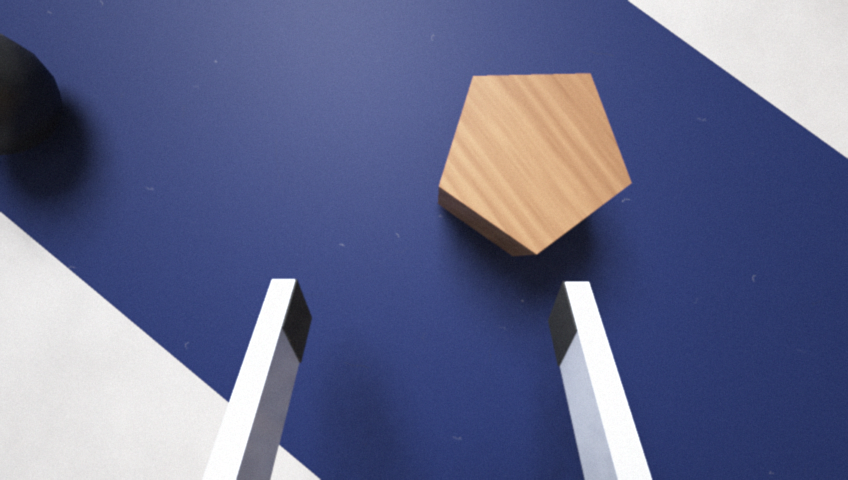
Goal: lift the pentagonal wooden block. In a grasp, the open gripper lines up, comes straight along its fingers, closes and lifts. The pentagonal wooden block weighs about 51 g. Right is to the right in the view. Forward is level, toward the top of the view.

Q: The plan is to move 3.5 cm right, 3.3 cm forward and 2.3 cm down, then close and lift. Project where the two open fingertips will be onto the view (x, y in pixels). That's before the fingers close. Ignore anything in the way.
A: [424, 201] and [633, 202]

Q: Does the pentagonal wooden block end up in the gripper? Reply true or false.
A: true
